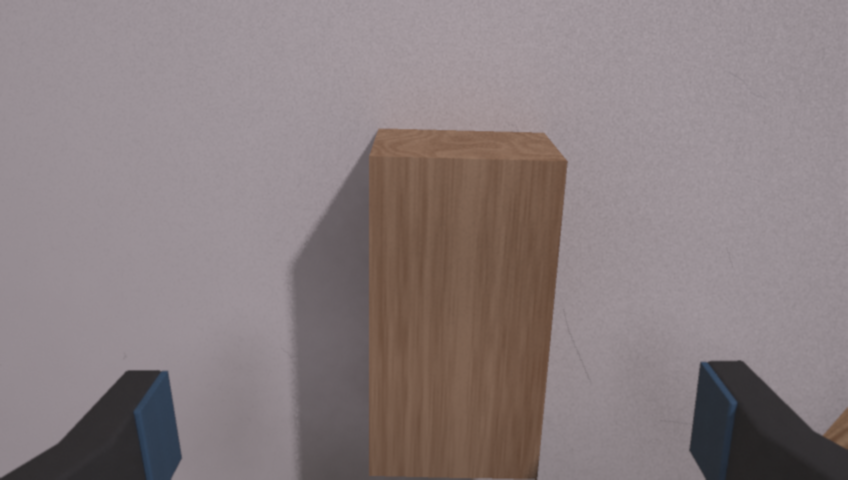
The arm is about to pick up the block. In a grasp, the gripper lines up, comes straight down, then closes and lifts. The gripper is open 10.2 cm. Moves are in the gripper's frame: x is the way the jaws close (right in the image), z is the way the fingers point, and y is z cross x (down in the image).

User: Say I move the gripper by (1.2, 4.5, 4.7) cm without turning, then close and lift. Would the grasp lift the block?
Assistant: Yes.

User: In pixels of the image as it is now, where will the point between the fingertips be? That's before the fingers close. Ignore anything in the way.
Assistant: (476, 453)

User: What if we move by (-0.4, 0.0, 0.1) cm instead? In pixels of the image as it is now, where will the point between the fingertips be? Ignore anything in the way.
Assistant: (416, 407)

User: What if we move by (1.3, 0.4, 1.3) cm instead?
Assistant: (495, 390)

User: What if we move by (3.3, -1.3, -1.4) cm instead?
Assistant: (628, 390)

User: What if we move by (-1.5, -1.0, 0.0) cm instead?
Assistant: (356, 365)
